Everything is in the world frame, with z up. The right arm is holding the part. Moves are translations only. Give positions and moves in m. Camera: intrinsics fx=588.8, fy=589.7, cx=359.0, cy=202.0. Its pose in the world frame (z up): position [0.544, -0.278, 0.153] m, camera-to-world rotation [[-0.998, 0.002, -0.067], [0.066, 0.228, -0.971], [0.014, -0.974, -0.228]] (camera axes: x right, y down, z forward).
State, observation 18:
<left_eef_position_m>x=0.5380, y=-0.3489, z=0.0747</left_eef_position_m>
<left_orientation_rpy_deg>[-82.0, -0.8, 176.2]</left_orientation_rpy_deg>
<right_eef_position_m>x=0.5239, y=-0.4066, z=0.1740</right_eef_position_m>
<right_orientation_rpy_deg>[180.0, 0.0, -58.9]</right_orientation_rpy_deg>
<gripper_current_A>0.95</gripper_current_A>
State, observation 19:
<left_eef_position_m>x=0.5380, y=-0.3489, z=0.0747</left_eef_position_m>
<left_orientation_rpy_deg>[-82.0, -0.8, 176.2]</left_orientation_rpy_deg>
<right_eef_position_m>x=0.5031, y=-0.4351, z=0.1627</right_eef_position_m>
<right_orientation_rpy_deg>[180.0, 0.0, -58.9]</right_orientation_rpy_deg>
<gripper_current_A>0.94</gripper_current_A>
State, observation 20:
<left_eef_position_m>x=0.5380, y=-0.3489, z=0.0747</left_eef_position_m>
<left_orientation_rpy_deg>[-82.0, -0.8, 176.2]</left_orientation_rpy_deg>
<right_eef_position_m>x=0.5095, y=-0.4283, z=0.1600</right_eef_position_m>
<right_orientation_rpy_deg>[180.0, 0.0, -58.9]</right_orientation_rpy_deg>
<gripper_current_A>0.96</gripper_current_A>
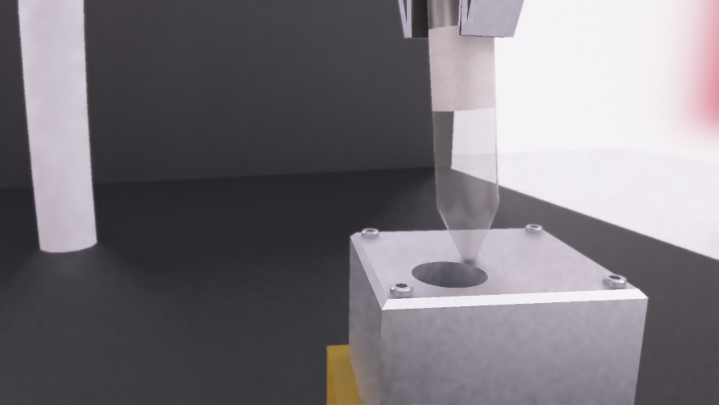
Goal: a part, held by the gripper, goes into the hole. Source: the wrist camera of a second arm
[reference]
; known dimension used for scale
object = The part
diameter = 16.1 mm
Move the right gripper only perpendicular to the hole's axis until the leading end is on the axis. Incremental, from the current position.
x=0.0078, y=0.0108, z=0.0000
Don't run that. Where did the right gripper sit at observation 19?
x=0.5031, y=-0.4351, z=0.1627
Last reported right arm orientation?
[180.0, 0.0, -58.9]
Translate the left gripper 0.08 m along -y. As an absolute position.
x=0.5380, y=-0.4289, z=0.0747
